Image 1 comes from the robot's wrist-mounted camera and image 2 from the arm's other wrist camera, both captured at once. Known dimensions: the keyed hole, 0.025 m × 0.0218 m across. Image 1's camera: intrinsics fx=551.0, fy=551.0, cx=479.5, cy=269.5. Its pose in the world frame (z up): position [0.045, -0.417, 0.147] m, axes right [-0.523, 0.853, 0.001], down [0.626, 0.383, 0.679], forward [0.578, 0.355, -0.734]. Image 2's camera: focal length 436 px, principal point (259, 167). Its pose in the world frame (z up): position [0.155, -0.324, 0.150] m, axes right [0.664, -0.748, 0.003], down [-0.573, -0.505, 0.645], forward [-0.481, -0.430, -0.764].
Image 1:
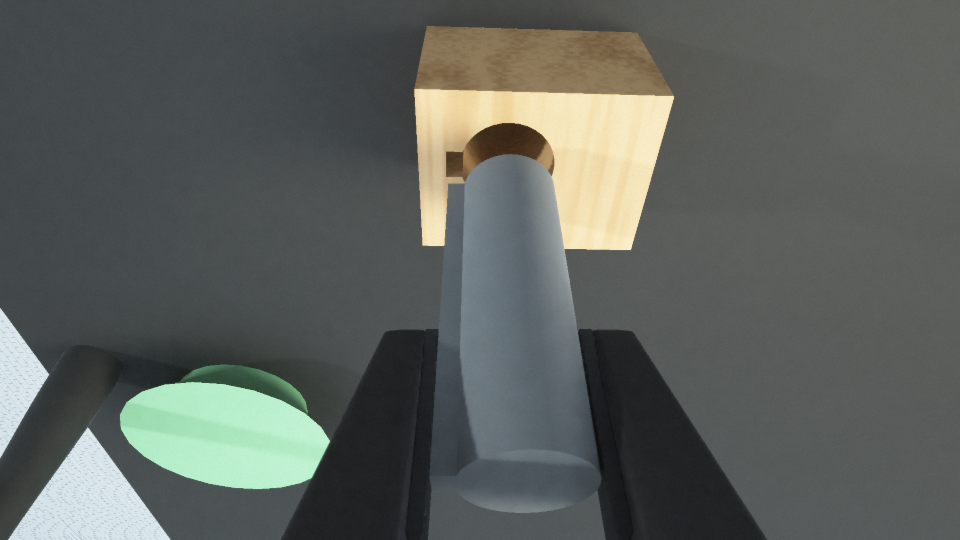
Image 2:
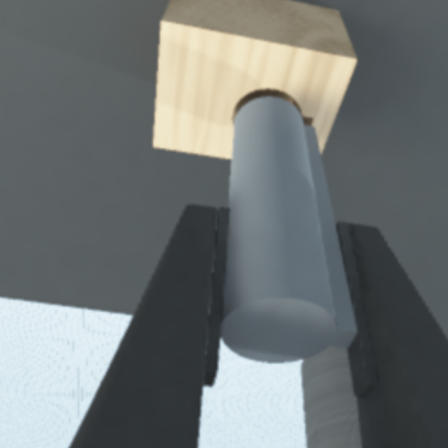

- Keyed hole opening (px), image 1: (507, 165)
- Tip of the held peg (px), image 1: (508, 193)
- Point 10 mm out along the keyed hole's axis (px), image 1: (508, 190)
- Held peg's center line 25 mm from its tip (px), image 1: (513, 273)
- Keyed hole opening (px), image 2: (267, 119)
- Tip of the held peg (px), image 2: (268, 127)
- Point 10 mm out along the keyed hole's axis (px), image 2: (267, 138)
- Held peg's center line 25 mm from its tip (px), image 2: (271, 182)
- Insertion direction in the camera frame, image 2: [0.00, -0.65, 0.76]
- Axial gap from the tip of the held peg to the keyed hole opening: 8 mm
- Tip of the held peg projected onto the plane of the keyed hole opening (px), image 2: (267, 113)
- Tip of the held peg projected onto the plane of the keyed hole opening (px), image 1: (507, 174)
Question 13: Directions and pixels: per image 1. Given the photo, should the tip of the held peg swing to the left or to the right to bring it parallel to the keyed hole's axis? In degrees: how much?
0°
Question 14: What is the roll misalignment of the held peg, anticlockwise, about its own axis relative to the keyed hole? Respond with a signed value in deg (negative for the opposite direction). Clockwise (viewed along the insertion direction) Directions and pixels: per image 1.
2
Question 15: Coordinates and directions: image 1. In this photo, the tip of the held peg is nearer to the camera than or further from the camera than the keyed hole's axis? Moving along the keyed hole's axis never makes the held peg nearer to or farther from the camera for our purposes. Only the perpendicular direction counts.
Further
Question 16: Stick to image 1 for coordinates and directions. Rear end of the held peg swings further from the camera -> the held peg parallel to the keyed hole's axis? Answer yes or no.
No
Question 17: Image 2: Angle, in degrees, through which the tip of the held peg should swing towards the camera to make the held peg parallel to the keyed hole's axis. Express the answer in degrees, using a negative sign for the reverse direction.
2
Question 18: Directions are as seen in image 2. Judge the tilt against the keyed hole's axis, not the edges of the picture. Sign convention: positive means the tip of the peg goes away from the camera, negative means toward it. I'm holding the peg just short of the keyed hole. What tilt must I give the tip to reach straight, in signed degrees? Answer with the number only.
-2
